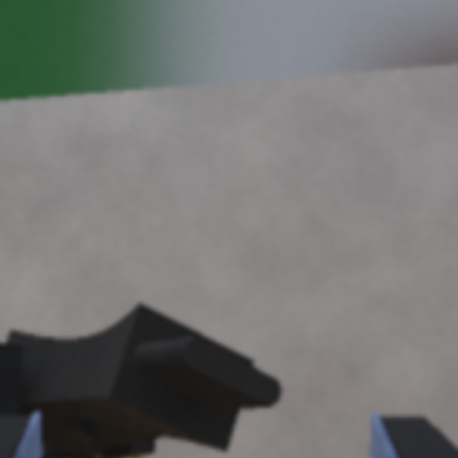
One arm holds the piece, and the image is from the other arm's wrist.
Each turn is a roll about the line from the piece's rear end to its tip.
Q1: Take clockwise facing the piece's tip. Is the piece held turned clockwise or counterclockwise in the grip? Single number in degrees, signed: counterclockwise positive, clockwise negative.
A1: -17.2

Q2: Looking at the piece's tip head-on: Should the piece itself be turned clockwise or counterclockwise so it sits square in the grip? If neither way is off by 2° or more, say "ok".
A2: counterclockwise

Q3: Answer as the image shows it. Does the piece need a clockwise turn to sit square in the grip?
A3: no
